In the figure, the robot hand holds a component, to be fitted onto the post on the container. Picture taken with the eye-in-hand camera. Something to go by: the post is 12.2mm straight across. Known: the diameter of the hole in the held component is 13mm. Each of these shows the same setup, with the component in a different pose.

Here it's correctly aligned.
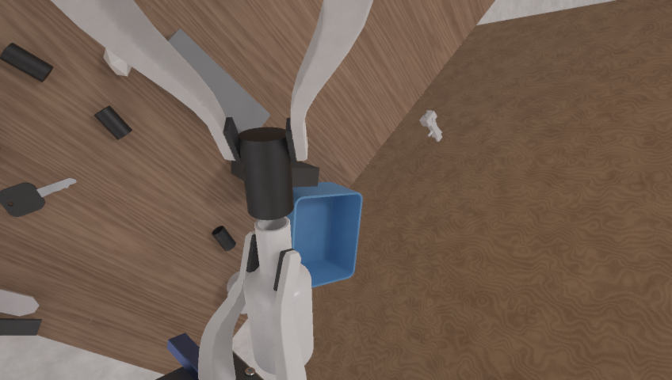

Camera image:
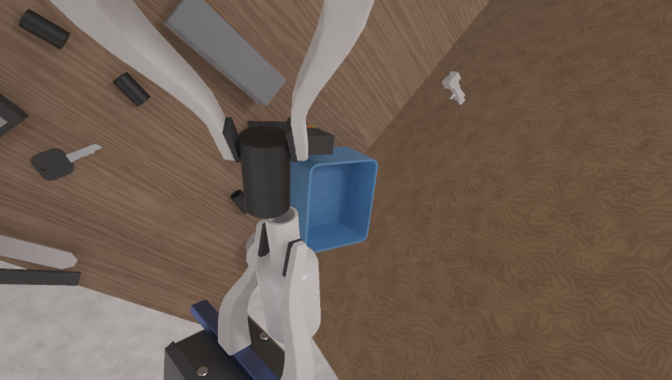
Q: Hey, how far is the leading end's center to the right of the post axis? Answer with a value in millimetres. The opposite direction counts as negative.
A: -4.2
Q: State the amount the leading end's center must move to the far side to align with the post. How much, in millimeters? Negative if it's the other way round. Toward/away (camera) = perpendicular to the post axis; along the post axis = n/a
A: 2.2

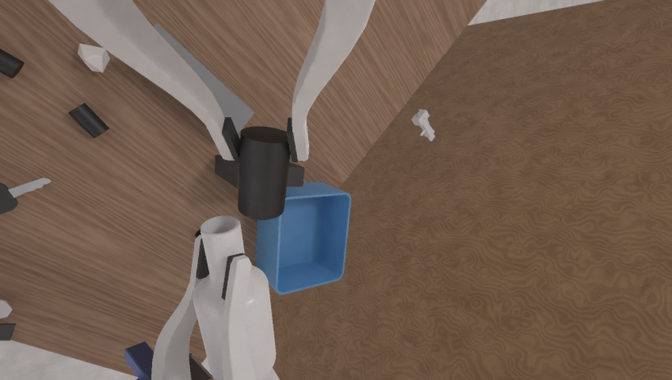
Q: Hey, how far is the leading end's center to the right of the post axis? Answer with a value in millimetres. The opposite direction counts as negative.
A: 13.6
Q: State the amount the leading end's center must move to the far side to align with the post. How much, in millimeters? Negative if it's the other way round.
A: -4.7

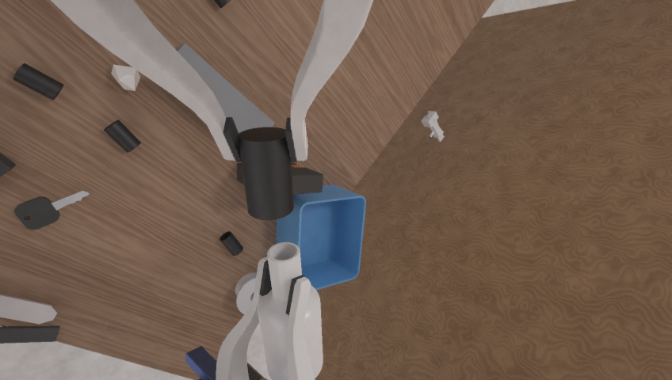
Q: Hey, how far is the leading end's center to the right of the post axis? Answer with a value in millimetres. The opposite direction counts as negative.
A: -2.7
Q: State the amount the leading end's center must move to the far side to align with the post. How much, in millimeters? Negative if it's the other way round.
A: 1.4

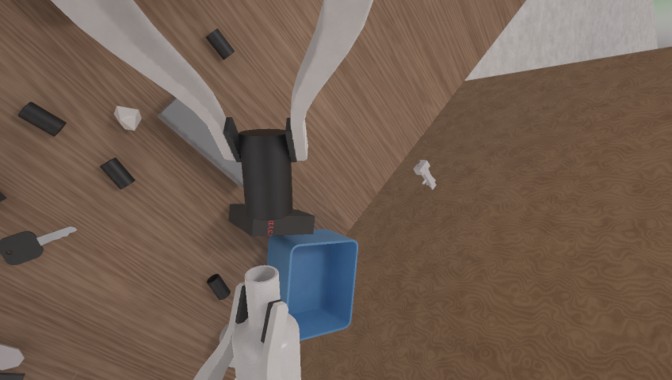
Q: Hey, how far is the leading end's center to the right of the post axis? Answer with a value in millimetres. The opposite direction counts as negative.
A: 4.2
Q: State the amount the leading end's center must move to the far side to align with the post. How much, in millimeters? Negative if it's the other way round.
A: 3.2

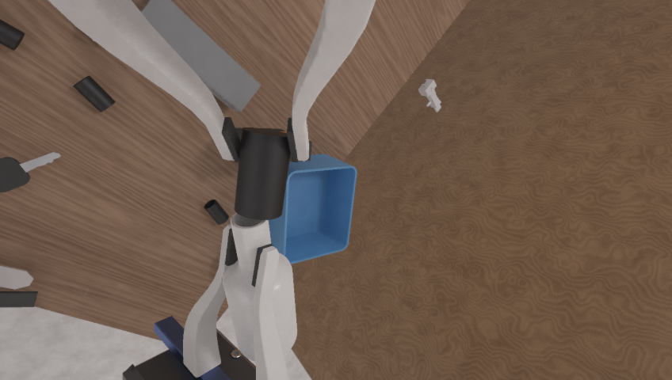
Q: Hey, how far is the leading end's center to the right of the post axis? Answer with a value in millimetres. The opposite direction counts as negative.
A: 3.2
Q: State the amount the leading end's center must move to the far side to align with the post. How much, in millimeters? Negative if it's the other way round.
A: 1.1

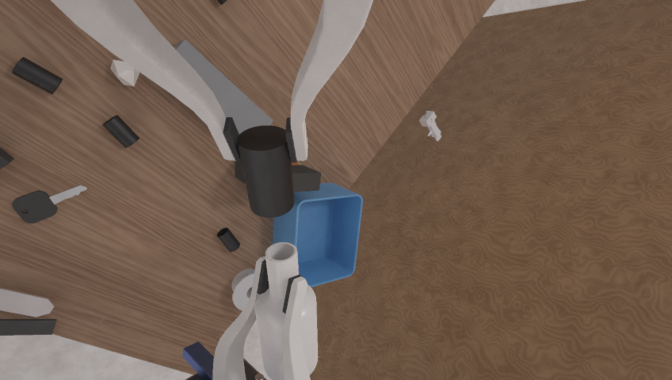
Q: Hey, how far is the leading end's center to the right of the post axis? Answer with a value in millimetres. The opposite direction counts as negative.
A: -1.5

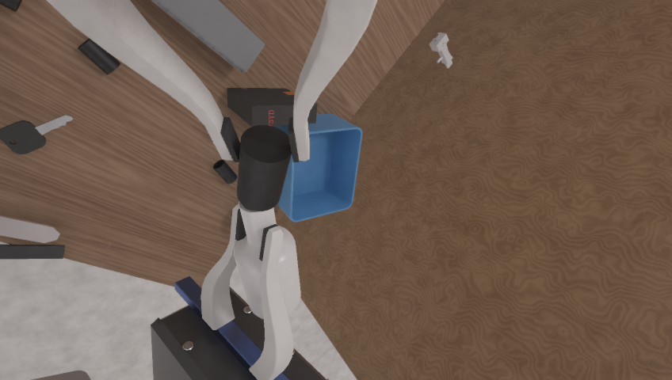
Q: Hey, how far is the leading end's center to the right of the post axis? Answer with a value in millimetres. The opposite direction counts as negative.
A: 1.7
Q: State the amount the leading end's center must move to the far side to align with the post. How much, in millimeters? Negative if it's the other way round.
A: 0.6
